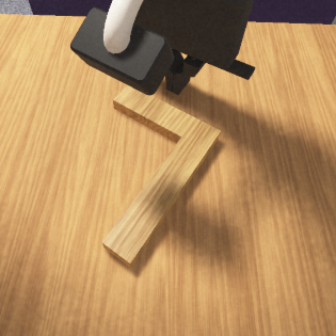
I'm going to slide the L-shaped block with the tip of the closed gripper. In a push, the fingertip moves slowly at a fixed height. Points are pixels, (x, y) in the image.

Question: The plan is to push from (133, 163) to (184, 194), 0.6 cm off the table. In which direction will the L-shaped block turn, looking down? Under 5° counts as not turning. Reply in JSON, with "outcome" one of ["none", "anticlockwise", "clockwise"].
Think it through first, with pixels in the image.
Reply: In the image, it goes mostly right.
The center of mass is at (161, 156).
The push's line passes below the center of mass.
Pushing right, below the center of mass, turns it counterclockwise.
Answer: {"outcome": "anticlockwise"}
